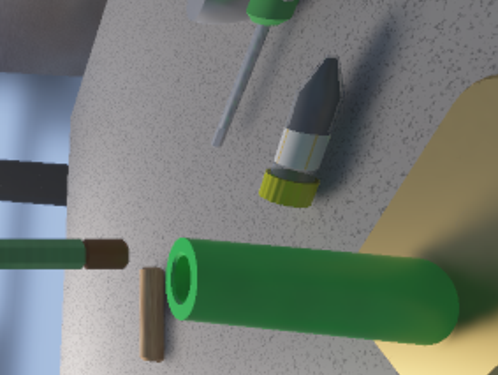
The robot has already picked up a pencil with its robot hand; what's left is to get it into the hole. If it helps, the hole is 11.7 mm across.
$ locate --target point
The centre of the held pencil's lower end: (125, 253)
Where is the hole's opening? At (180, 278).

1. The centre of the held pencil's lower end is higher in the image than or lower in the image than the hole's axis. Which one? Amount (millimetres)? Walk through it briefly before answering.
Leading end at (125, 253), hole at (180, 278)
Gap along the axis ≈ 11.5 mm
Pushed straight in, it lands at (169, 257)
Its miss has a component of 19.1 px up in the image
Scale that way ≈ 3.88 px/mm
Offset = 19.1 / 3.88 = 4.9 mm
So: 4.9 mm higher
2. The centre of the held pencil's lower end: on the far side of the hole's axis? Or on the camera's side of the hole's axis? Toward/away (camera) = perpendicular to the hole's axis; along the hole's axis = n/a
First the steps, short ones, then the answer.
Leading end at (125, 253), hole at (180, 278)
Gap along the axis ≈ 11.5 mm
Pushed straight in, it lands at (169, 257)
Its miss has a component of 11.7 px away from the camera
Scale that way ≈ 1.43 px/mm
Offset = 11.7 / 1.43 = 8.2 mm
So: far side
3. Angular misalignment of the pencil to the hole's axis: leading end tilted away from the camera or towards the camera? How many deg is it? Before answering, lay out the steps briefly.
If it were straight, the pencil would be seen about 76° from end-on
It's seen about 71° from end-on
Its tail end leans 76 - 71 = 5° towards the camera, so its leading end points away from the camera
So: 5° away
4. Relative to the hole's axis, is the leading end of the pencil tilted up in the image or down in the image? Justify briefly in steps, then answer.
Leading end at (125, 253)
20 mm back along its center line: (52, 253)
If it were straight, that would be at (51, 247)
The difference has a component of 6.8 px down in the image
At about 3.67 px/mm, that's 6.8 / 3.67 = 1.9 mm
Its tail end leans asin(1.9 / 20) = 5° that way, so its leading end points up in the image
So: up
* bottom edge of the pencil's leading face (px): (126, 265)
